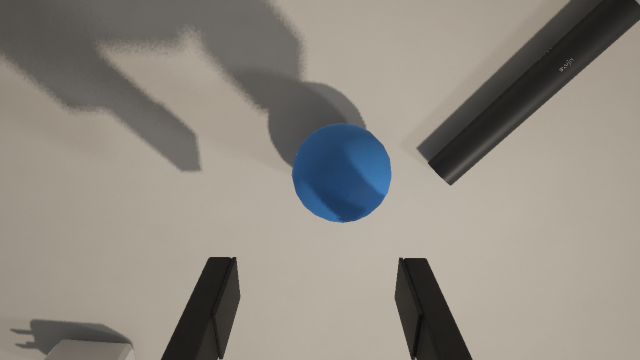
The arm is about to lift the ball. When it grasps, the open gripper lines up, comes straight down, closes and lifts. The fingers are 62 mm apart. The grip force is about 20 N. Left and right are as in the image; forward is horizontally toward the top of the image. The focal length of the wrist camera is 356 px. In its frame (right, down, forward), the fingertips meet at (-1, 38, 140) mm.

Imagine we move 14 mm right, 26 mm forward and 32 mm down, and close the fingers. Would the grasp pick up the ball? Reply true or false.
true

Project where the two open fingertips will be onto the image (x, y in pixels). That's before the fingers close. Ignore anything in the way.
(279, 184) and (418, 185)

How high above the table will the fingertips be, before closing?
27 mm

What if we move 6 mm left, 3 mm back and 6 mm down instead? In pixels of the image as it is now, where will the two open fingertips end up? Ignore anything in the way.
(227, 273) and (378, 274)

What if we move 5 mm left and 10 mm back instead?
(228, 297) and (381, 297)
